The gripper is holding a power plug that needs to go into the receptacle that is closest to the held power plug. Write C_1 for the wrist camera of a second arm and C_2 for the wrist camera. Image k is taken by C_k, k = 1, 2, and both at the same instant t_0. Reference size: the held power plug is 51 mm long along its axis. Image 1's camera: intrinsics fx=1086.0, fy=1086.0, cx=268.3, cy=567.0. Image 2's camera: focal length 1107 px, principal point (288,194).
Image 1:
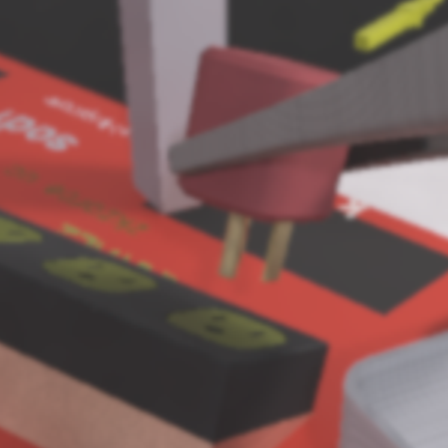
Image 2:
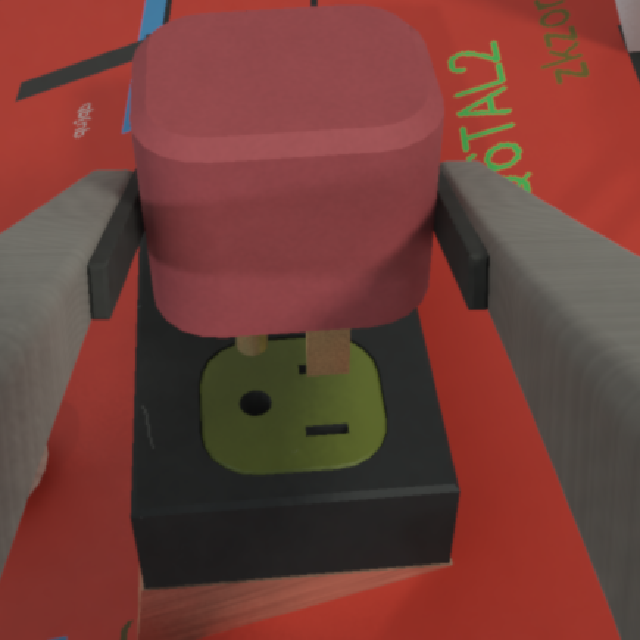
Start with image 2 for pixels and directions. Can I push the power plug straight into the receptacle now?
Yes. It's lined up and straight, so guide it straight in.
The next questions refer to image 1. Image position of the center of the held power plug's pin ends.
(239,275)
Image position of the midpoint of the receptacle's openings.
(227,327)
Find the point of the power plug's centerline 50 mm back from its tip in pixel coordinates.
(283,68)
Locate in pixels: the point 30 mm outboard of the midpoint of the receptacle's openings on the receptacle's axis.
(252,213)
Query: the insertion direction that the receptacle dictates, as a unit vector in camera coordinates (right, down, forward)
[-0.23, 0.86, 0.45]
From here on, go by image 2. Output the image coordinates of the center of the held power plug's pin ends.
(290,343)
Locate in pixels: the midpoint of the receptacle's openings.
(291,400)
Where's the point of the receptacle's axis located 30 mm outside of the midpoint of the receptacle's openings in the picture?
(288,268)
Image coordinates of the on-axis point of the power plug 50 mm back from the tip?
(283,74)
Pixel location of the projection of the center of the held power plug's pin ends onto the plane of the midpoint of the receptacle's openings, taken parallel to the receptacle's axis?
(291,401)
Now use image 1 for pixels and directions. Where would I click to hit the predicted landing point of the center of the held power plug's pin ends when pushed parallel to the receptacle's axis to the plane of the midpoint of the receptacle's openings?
(228,327)
